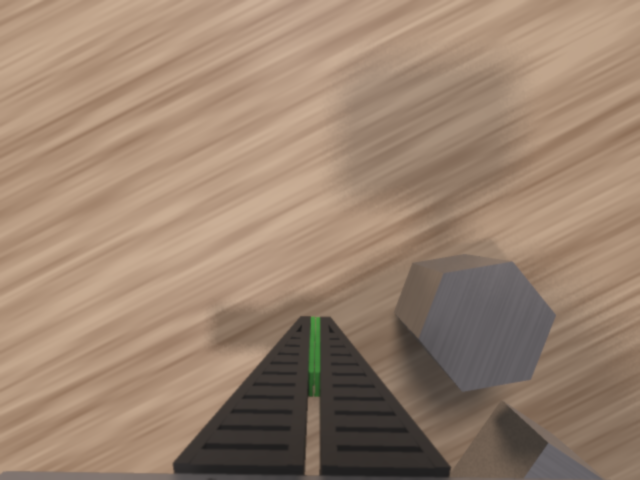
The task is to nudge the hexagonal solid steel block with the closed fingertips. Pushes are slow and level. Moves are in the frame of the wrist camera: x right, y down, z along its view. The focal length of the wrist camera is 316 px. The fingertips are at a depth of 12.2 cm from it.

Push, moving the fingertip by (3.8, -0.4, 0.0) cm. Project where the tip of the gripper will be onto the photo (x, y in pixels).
(413, 315)

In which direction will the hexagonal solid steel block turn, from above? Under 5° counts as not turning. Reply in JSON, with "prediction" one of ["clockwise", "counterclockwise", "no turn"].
{"prediction": "no turn"}
